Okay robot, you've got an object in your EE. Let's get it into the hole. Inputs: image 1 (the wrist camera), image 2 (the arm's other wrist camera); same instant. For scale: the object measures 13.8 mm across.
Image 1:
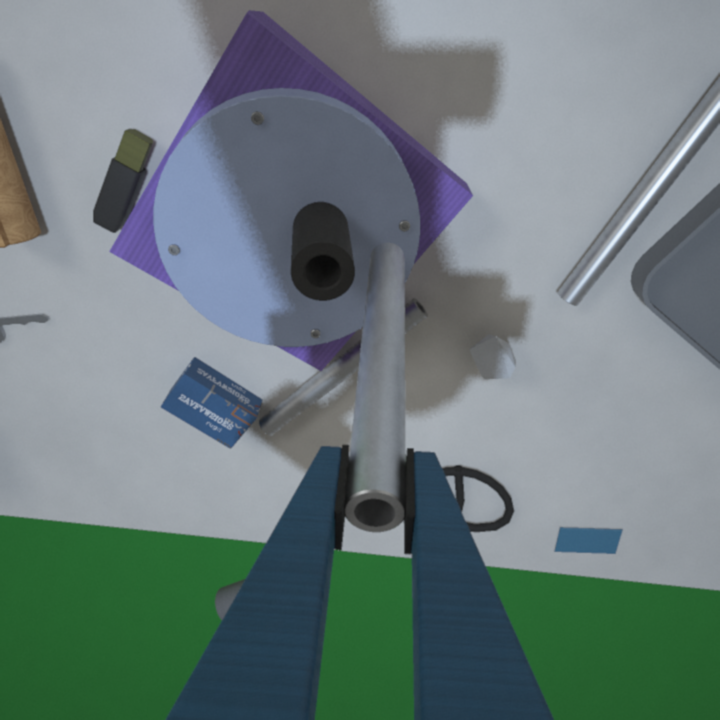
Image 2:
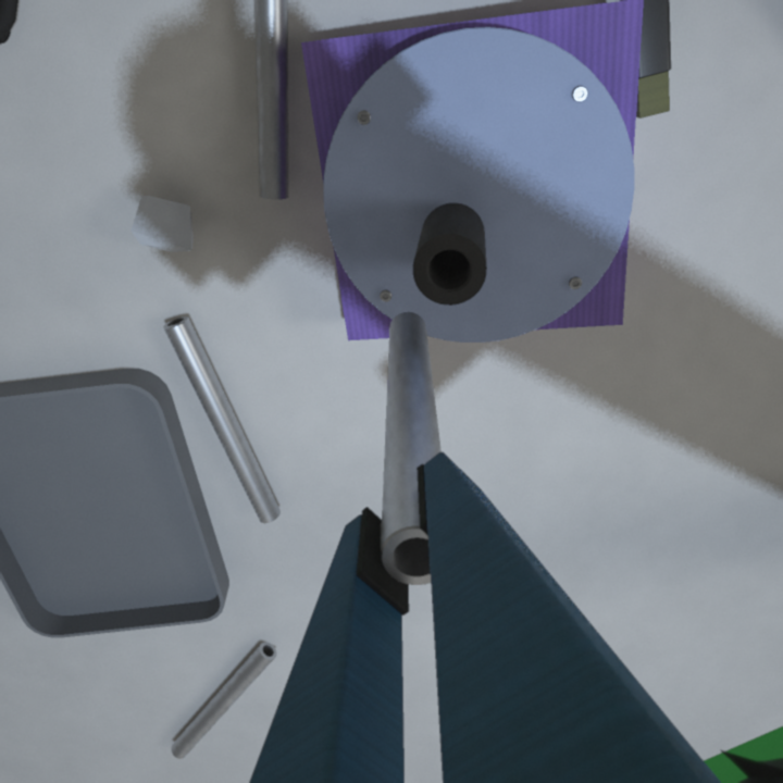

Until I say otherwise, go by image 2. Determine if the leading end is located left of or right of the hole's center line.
left

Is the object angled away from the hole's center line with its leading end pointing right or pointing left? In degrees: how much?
left, 5.0°

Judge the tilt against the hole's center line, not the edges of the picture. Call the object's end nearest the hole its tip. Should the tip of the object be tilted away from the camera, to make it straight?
No

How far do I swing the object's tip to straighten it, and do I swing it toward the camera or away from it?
5.8°, toward the camera

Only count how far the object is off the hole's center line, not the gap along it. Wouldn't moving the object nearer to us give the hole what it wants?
Yes
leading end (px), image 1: (387, 258)
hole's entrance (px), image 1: (323, 272)
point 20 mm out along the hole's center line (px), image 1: (324, 295)
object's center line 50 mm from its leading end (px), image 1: (384, 321)
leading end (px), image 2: (407, 329)
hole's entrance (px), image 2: (449, 270)
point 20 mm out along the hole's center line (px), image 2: (447, 290)
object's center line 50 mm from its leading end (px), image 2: (410, 382)
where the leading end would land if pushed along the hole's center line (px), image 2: (408, 327)
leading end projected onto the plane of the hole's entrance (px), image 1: (386, 256)

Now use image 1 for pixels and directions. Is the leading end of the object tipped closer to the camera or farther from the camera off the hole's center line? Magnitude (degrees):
farther, 1.3°
